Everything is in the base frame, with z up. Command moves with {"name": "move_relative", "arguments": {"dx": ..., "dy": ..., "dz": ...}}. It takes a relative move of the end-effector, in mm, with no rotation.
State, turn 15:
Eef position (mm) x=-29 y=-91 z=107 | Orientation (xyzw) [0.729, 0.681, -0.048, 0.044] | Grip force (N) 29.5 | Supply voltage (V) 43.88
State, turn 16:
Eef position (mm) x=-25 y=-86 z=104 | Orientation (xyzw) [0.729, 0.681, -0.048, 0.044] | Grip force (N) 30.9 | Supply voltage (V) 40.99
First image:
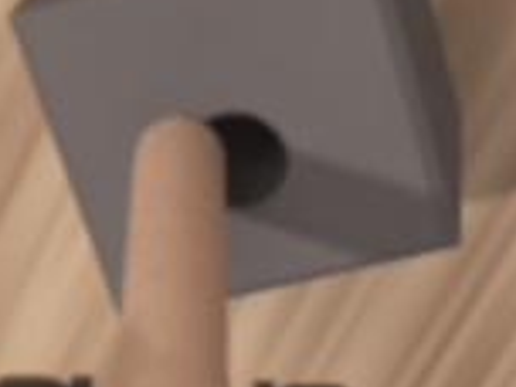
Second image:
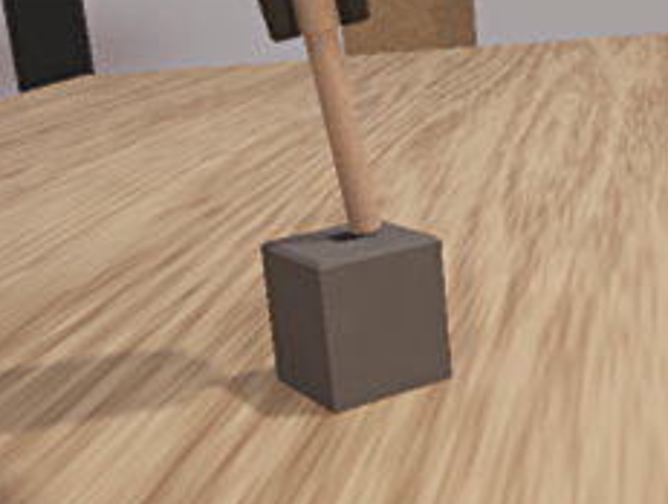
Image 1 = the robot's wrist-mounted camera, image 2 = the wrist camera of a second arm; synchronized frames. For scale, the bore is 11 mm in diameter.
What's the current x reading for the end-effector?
-25 mm

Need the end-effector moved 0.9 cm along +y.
{"name": "move_relative", "arguments": {"dx": 0, "dy": 9, "dz": 0}}
